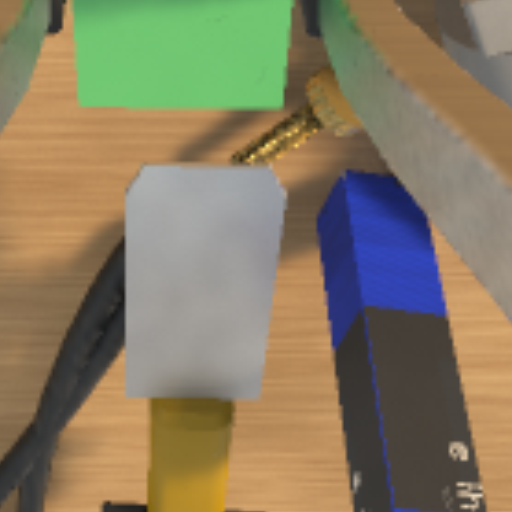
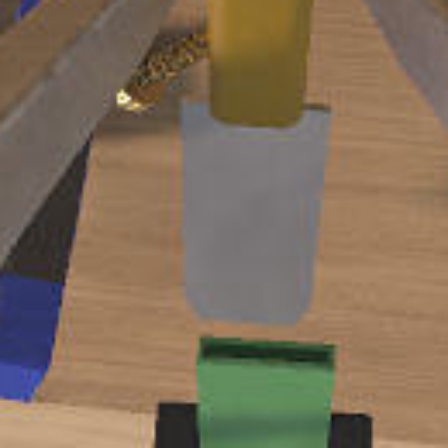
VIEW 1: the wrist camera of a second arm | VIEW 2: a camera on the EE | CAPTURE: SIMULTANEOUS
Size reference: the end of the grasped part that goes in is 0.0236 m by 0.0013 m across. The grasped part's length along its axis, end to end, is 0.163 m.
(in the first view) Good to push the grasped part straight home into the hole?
Not yet. Move the grasped part 4.0 mm left and 0.9 mm away from the camera. Then push it straight in.
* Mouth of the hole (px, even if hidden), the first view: [180, 93]
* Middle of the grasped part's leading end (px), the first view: [207, 165]
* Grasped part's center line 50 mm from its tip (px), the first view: [196, 329]
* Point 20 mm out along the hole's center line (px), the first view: [179, 173]
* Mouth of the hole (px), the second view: [266, 352]
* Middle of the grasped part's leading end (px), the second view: [246, 320]
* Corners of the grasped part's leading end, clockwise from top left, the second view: [200, 315], [292, 322], [292, 326], [200, 319]
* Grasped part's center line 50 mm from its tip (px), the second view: [252, 184]
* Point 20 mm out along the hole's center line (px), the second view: [268, 306]
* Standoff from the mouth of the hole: 15.9 mm
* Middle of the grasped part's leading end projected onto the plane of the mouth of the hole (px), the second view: [246, 357]
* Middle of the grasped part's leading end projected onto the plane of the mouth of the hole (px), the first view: [209, 100]
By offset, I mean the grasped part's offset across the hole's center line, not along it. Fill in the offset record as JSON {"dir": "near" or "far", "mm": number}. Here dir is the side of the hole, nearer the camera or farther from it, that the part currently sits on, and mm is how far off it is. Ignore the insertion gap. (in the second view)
{"dir": "near", "mm": 1.0}
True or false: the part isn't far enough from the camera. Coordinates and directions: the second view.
True
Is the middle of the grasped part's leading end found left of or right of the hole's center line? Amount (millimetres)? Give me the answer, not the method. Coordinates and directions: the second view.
Left, 4.0 mm
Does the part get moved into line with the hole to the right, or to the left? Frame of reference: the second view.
right
